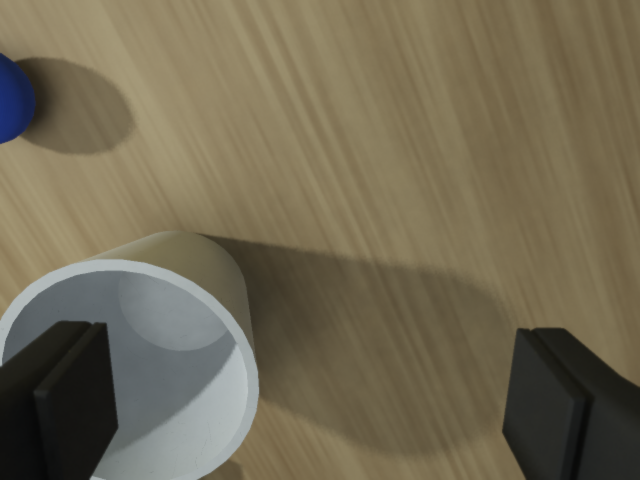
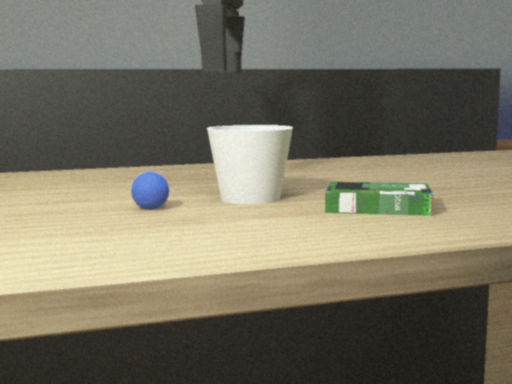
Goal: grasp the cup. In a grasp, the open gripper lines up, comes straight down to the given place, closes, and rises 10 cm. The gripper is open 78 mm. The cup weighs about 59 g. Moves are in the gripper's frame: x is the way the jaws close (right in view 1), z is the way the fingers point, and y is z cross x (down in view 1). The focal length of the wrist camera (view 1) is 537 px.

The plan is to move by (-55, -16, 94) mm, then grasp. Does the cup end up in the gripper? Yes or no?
No

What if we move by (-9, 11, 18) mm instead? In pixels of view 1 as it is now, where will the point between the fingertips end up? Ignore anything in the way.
(273, 375)

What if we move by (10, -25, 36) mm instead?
(353, 213)

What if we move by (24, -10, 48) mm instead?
(401, 252)

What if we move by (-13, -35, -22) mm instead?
(221, 244)
